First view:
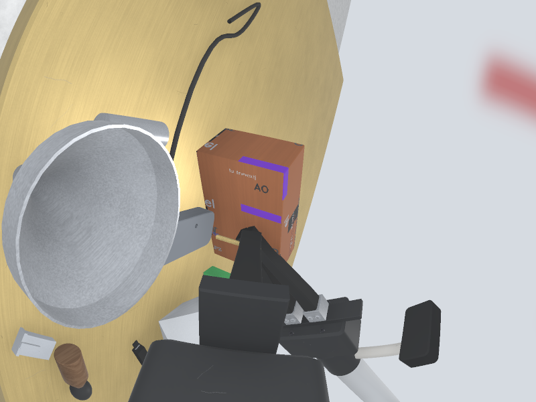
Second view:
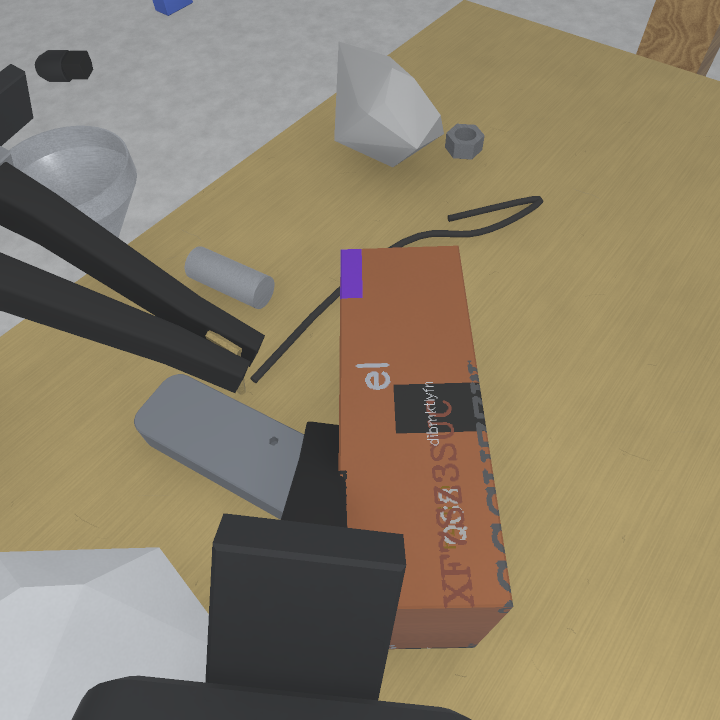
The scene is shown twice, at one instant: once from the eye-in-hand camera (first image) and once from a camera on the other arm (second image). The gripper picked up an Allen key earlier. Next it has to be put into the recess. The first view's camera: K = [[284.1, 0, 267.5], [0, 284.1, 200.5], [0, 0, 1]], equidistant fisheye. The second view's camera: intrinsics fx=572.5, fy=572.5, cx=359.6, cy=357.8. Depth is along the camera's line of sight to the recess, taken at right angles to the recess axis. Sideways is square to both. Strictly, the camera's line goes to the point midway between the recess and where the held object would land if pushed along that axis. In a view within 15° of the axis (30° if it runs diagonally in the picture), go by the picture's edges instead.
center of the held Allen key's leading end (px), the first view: [216, 236]
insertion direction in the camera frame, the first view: [-0.91, -0.28, 0.31]
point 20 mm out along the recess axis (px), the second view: [264, 416]
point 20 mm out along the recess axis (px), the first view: [218, 234]
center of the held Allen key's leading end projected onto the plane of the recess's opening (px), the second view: [254, 422]
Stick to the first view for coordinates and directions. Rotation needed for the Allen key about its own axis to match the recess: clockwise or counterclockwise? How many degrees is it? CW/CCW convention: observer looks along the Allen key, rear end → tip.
Unclear from this view: somewhere between 21.0° clockwise and 12.0° counterclockwise. I'd look again from closer, or from another side.
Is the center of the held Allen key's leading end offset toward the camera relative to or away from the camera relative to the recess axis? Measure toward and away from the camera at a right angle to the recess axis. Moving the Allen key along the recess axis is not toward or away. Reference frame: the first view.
toward
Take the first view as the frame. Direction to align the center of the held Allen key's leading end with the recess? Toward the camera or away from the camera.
away
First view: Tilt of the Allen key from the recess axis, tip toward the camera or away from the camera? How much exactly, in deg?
toward, 9.0°
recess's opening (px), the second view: [273, 440]
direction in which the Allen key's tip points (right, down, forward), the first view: [-0.96, -0.25, 0.15]
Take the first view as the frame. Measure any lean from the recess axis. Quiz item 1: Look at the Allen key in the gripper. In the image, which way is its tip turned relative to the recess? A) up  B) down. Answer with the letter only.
B
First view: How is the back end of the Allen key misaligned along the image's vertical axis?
Tilted up
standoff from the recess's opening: 24 mm
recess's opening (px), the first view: [196, 225]
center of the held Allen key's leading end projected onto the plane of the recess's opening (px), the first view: [188, 225]
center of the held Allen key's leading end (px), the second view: [241, 391]
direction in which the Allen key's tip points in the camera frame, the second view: [-0.11, 0.48, 0.87]
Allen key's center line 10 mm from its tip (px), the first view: [229, 240]
